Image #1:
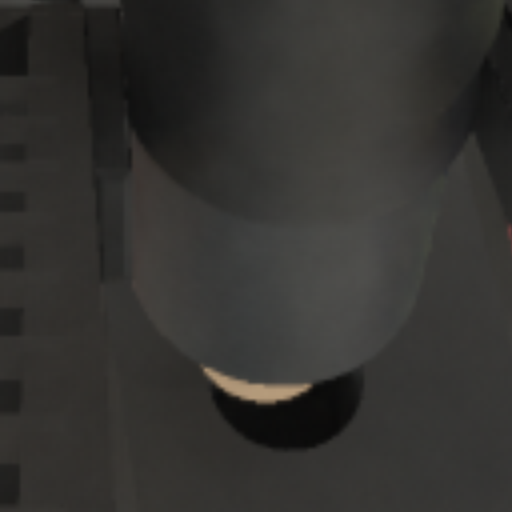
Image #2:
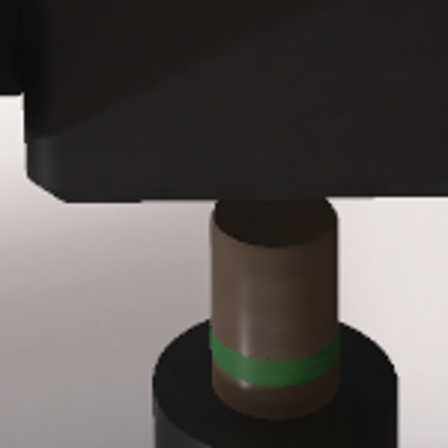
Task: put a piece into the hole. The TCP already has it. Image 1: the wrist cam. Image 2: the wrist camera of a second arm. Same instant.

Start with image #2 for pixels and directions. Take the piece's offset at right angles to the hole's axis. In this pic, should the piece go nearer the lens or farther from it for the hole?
Farther

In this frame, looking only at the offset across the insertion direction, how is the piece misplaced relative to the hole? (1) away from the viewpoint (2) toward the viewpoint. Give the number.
2
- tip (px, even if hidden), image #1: x=262, y=336
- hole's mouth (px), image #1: x=285, y=376
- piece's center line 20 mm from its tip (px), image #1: x=282, y=176
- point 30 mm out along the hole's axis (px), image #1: x=322, y=137
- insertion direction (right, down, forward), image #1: [0.04, 0.58, 0.81]
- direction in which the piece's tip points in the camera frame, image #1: [0.04, 0.58, 0.81]
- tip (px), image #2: x=274, y=214
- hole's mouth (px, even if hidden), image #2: x=268, y=117
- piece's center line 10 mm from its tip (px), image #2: x=274, y=352
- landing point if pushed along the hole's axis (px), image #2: x=273, y=130
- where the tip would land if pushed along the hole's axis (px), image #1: x=256, y=376

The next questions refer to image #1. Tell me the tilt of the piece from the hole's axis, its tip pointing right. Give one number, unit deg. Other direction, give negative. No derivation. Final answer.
0

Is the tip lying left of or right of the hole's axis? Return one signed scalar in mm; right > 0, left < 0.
-2

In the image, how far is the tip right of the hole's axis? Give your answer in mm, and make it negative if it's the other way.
-2
